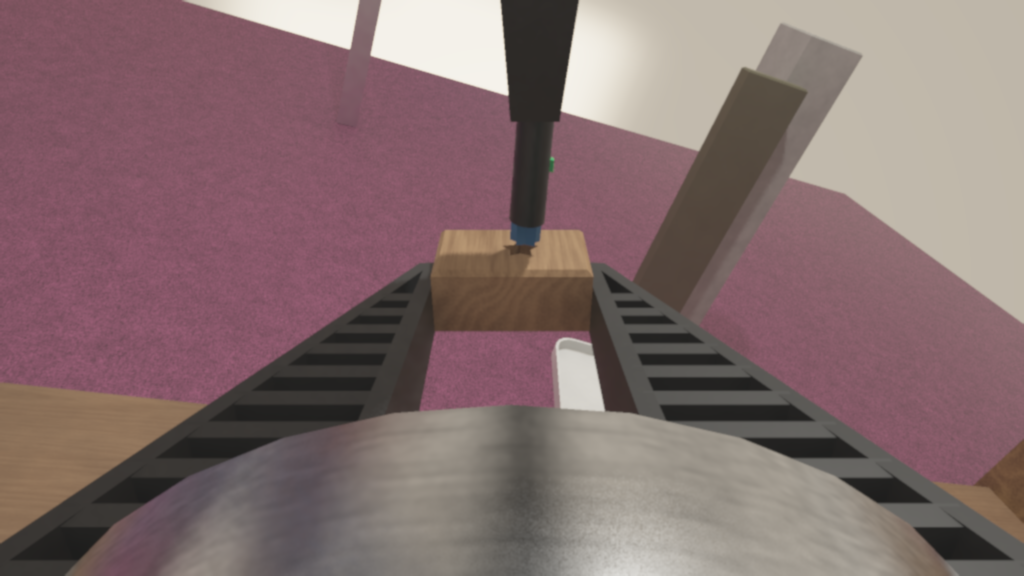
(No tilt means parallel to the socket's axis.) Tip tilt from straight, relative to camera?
9° toward the camera.
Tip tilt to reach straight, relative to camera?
9° away from the camera.
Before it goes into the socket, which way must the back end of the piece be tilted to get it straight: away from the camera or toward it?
The back end must be tilted 9° toward the camera.
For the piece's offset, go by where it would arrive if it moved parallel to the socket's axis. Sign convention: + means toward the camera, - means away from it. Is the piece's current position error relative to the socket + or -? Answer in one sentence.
The error is +.
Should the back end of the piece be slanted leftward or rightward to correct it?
It should be slanted leftward.
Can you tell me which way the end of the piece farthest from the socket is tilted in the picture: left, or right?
Right
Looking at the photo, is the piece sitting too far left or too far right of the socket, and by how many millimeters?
Too far right, 1.1 mm
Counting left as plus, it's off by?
-1.1 mm
